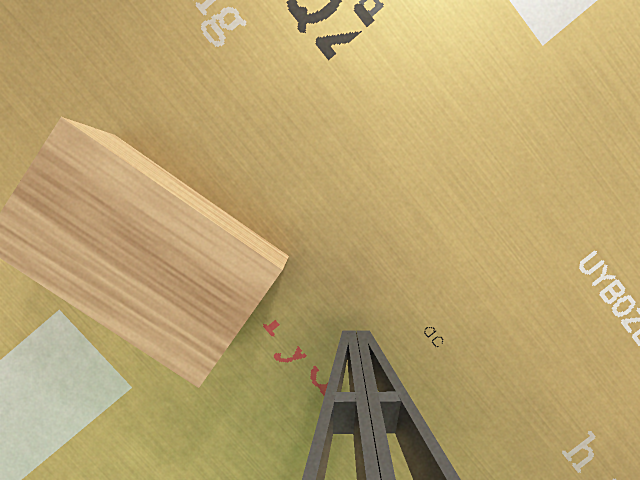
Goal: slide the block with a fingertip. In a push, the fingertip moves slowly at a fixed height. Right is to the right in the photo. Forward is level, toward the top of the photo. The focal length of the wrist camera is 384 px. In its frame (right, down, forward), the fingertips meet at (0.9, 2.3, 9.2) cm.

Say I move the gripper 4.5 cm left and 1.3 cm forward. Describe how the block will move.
It slides, and turns clockwise by about 15° (seen from above).
